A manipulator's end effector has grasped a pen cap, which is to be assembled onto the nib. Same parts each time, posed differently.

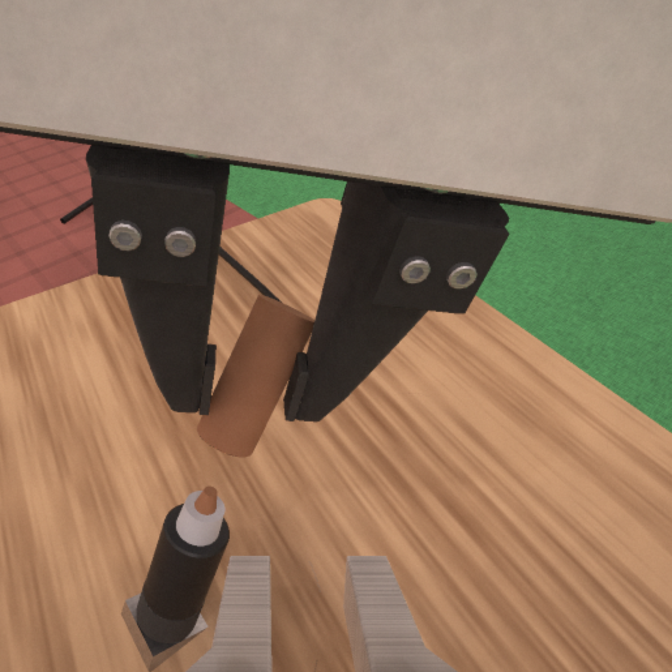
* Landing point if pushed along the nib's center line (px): (211,478)

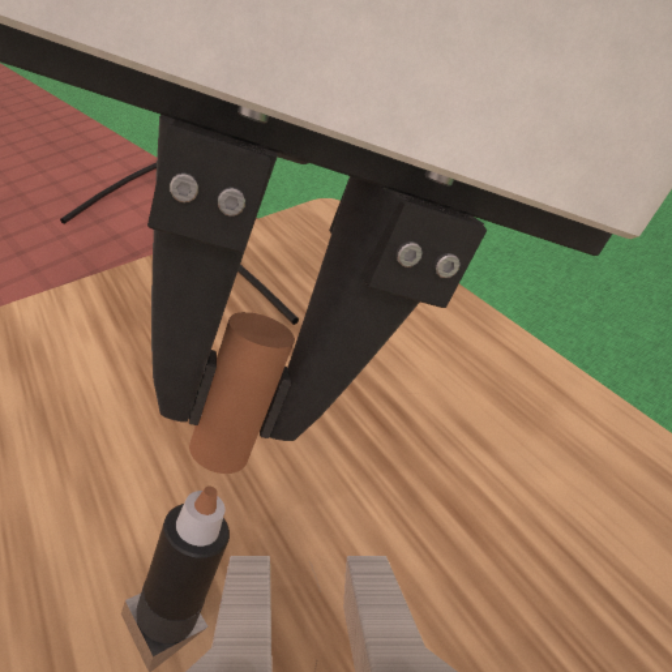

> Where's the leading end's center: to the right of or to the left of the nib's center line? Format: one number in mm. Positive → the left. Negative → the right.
1
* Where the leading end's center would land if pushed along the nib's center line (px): (209,477)

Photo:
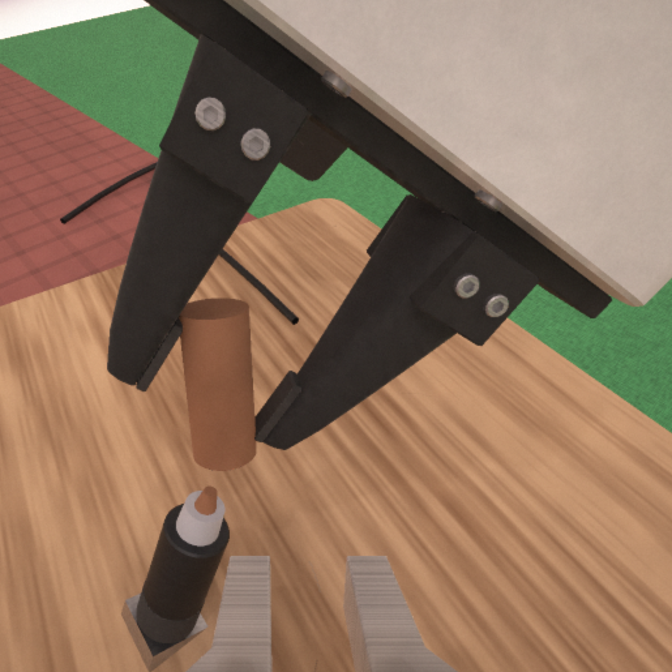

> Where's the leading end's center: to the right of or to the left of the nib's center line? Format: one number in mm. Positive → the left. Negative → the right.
0
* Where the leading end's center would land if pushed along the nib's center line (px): (211,491)

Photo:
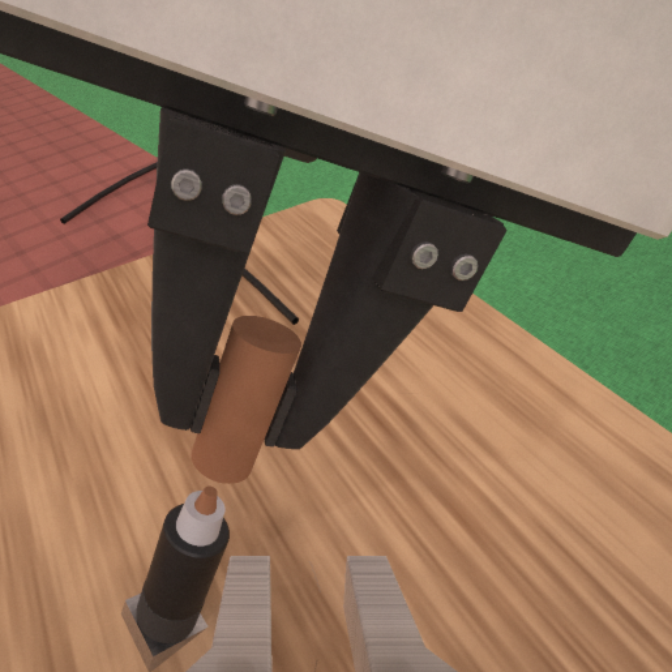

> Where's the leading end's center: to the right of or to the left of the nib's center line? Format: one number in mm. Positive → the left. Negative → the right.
0
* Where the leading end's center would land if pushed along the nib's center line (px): (210,491)

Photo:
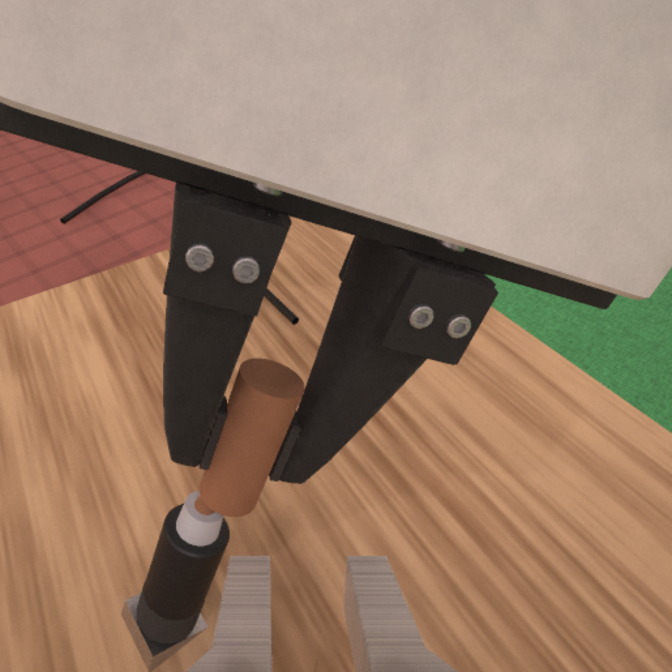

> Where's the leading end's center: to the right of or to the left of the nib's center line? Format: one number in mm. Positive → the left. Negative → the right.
-5
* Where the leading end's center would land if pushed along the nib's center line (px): (227,494)

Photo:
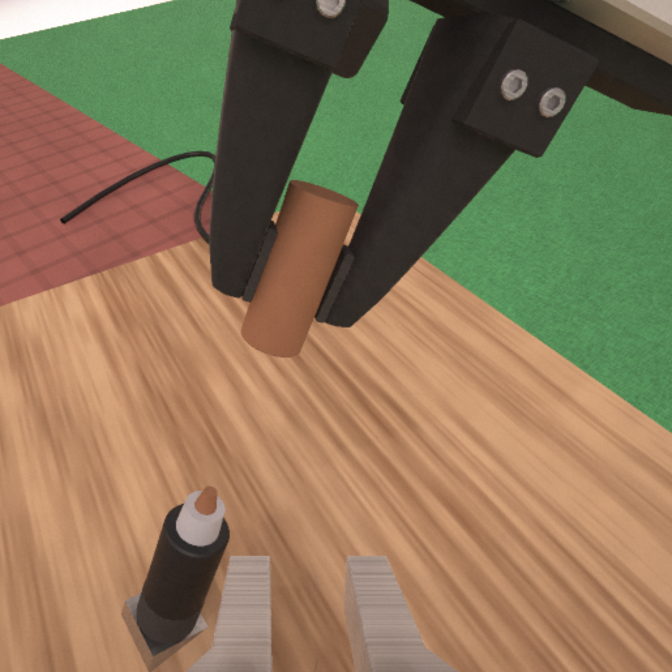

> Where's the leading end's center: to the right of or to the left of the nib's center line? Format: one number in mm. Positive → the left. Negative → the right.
-1
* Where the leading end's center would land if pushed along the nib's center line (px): (226,461)

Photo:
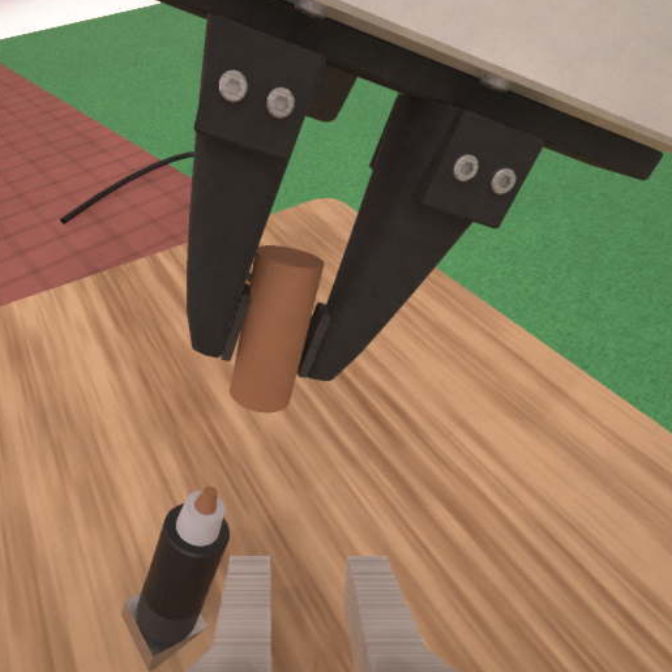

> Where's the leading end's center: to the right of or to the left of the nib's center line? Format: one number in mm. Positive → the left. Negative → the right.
-3
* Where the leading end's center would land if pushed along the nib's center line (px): (232,467)

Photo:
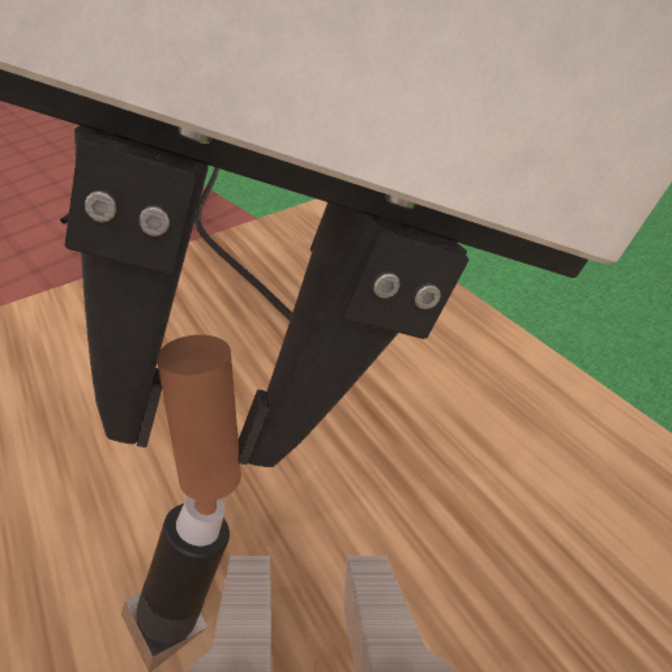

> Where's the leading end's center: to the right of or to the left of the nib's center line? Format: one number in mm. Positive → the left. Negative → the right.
1
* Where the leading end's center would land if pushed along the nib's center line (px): (204,492)
